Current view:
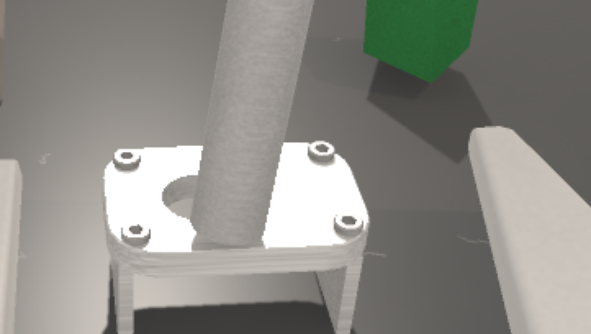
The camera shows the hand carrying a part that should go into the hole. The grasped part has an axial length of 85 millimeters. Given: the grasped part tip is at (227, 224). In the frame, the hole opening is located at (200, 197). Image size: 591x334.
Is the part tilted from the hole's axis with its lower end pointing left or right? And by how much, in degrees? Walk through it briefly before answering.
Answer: Lower end at (227, 224)
30 mm back along its center line: (254, 85)
If it were straight, that would be at (237, 94)
The difference has a component of 16.9 px right
At about 5.58 px/mm, that's 16.9 / 5.58 = 3.0 mm
Its back end leans asin(3.0 / 30) = 6° that way, so its lower end points left
=> 6° left
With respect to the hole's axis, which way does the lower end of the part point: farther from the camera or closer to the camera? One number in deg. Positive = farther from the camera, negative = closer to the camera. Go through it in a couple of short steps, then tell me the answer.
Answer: If it were straight, the part would be seen about 51° from end-on
It's seen about 59° from end-on
Its back end leans 59 - 51 = 8° farther from the camera, so its lower end points closer to the camera
=> -8
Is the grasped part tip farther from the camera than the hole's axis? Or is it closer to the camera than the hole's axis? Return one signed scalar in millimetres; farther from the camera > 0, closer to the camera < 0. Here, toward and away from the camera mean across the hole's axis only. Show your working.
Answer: Lower end at (227, 224), hole at (200, 197)
Gap along the axis ≈ 2.9 mm
Pushed straight in, it lands at (226, 236)
Its miss has a component of 37.1 px closer to the camera
Scale that way ≈ 3.08 px/mm
Offset = 37.1 / 3.08 = 12.0 mm
=> -12.0
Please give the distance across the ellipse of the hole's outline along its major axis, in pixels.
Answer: 77
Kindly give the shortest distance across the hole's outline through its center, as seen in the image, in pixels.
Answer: 46
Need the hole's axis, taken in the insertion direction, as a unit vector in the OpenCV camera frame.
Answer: [0.00, 0.80, 0.60]
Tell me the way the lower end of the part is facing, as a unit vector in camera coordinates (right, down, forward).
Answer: [-0.12, 0.86, 0.49]
